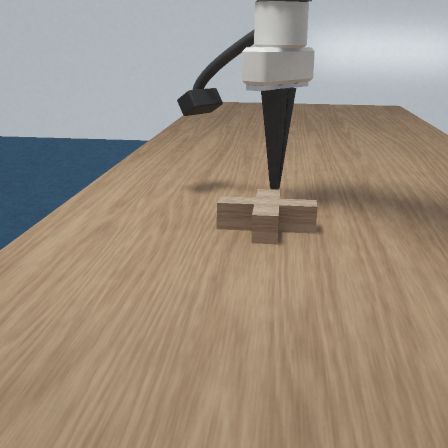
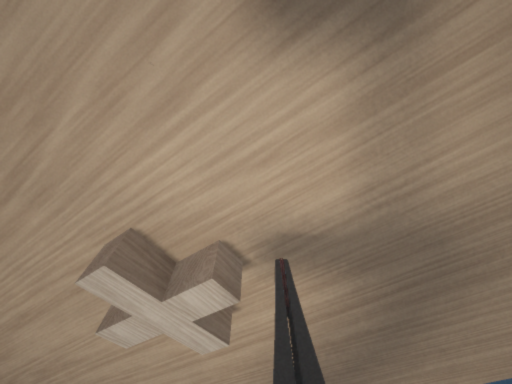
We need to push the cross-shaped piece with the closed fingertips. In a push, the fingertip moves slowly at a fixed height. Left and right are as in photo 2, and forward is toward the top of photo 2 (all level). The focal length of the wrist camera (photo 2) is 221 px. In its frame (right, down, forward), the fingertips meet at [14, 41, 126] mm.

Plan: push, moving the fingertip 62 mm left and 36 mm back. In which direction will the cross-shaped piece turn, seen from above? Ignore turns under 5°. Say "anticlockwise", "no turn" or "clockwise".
no turn

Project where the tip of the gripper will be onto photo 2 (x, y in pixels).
[182, 300]
